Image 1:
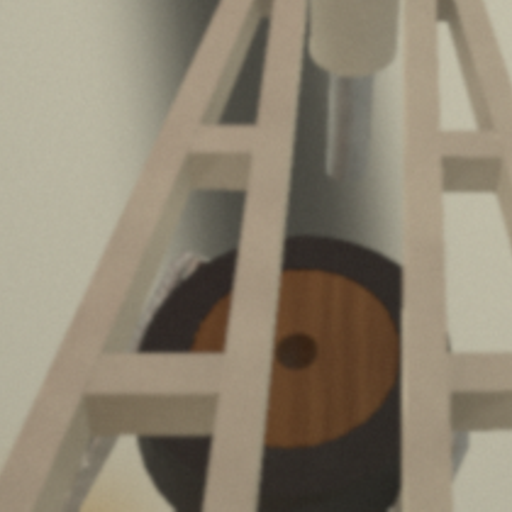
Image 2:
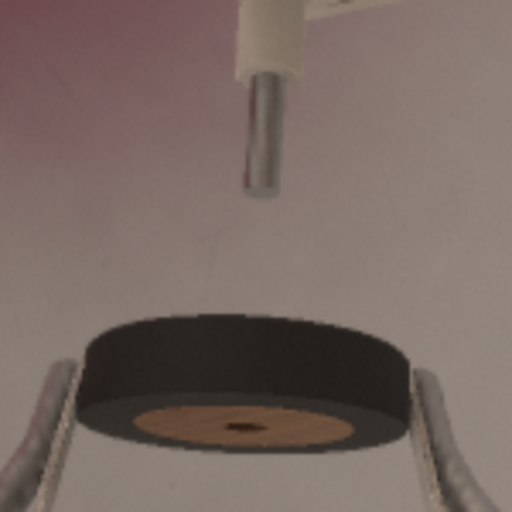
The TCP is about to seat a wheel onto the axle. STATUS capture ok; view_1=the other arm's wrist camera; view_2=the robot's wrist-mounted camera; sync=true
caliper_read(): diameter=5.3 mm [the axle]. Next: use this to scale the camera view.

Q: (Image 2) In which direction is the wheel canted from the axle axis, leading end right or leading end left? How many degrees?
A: right, 0.9°

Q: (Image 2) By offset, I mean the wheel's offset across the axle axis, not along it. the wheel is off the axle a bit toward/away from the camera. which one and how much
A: toward, 9 mm

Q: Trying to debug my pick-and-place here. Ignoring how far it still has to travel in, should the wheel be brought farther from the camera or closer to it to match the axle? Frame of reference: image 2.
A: Farther
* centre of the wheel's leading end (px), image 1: [296, 351]
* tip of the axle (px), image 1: [347, 167]
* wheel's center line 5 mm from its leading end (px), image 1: [295, 375]
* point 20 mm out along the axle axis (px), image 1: [341, 277]
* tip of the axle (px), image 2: [261, 192]
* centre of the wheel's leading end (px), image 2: [250, 356]
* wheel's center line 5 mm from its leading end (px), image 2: [247, 394]
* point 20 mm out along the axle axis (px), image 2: [253, 326]
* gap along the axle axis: 26 mm
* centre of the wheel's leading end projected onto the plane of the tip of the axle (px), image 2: [262, 170]
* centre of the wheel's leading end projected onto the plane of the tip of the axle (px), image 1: [300, 206]
